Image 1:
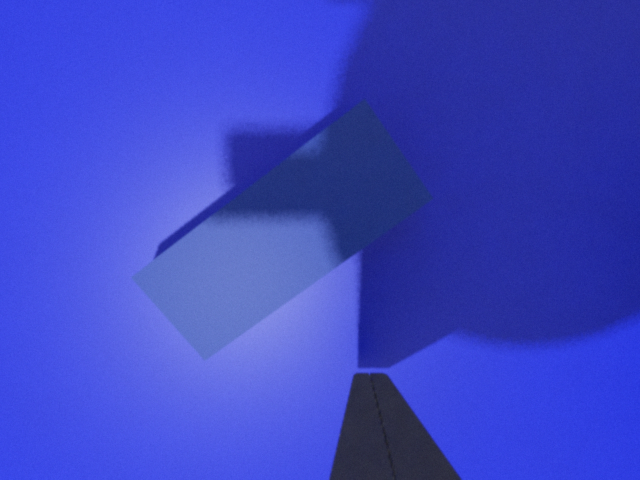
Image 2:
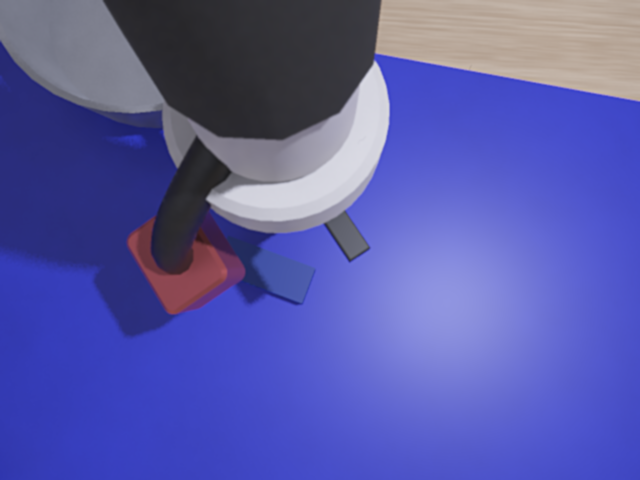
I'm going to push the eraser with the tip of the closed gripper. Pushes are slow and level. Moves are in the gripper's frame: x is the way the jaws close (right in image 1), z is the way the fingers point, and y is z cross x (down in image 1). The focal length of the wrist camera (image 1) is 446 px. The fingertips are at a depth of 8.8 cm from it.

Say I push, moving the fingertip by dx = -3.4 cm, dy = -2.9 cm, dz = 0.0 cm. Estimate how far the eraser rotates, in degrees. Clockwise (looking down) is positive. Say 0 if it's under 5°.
40

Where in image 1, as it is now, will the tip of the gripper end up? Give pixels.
(185, 243)

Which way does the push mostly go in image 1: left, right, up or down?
left

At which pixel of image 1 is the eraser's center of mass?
(281, 231)

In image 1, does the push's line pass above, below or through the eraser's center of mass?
Below it
